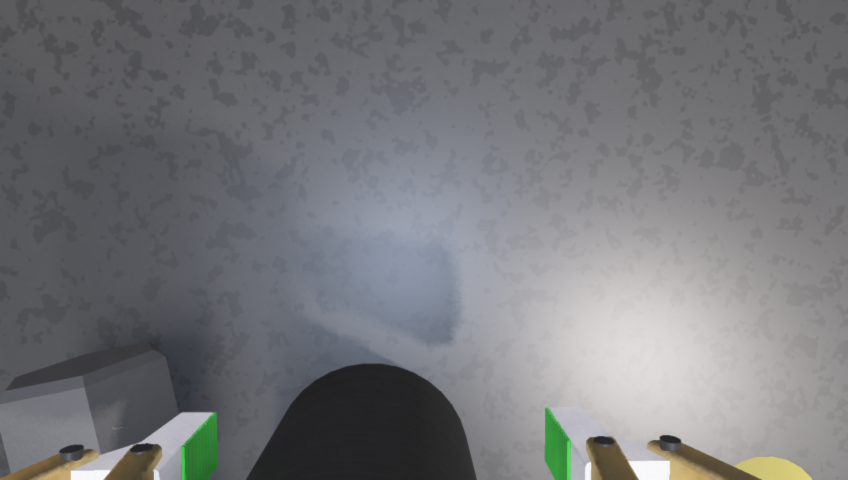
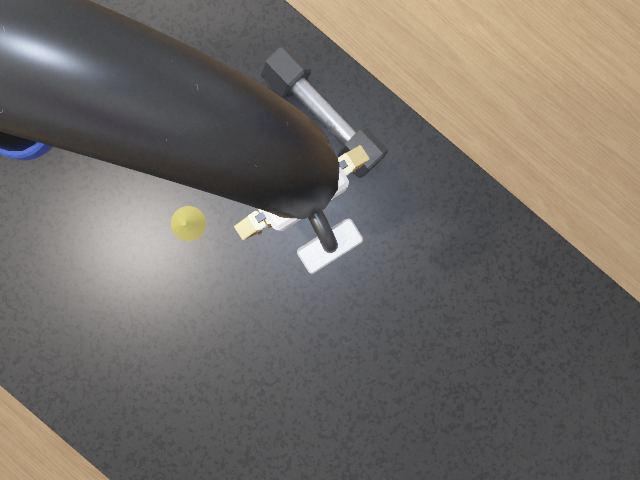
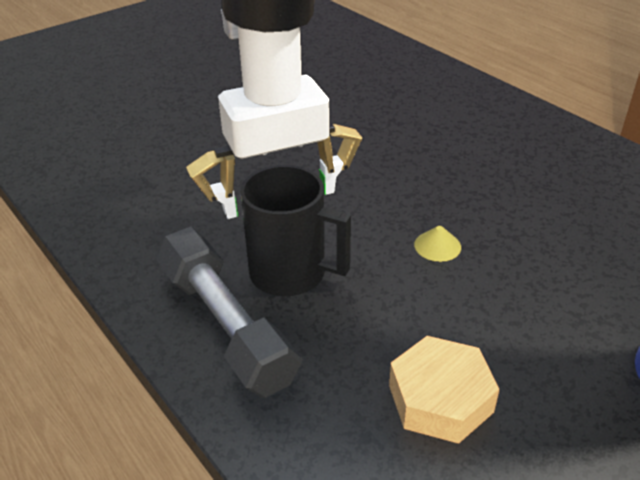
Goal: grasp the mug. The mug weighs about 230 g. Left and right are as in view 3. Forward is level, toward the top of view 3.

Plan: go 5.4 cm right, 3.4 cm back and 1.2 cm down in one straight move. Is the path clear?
No
